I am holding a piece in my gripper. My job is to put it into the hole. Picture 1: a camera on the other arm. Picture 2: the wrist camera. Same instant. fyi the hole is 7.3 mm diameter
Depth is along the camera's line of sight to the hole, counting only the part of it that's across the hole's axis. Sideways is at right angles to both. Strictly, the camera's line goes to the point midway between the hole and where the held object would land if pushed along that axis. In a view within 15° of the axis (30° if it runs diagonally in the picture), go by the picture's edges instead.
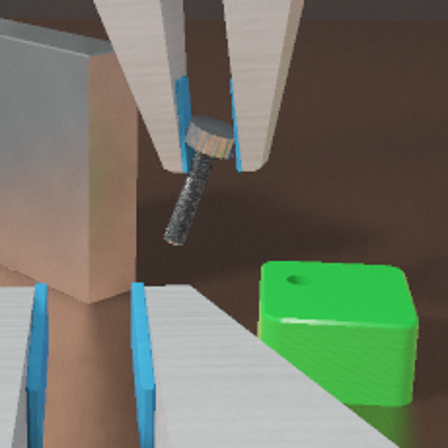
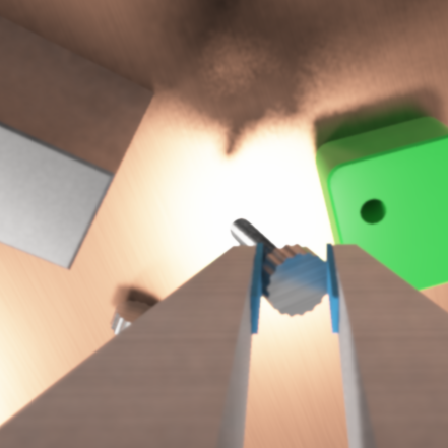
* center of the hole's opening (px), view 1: (299, 280)
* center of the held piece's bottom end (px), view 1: (173, 240)
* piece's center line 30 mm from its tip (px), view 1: (209, 144)
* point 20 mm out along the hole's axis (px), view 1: (304, 209)
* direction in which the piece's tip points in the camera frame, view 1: [-0.29, 0.87, 0.41]
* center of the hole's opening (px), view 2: (373, 211)
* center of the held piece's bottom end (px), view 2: (239, 228)
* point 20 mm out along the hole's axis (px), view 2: (392, 240)
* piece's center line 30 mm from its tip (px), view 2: (289, 275)
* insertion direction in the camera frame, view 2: [-0.12, -0.34, 0.93]
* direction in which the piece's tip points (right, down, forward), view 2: [-0.42, -0.31, 0.85]
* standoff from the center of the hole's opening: 0.0069 m
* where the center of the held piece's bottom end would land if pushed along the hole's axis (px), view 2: (238, 218)
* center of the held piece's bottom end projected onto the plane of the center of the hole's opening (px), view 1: (173, 263)
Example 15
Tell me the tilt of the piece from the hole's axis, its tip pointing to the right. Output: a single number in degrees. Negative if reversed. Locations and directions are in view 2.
-17
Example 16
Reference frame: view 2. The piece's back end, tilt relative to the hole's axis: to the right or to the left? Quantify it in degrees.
right, 17°
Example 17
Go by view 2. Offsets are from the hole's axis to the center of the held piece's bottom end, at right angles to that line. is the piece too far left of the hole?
yes
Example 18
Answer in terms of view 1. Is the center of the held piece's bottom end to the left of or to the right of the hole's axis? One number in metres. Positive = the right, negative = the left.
-0.0348
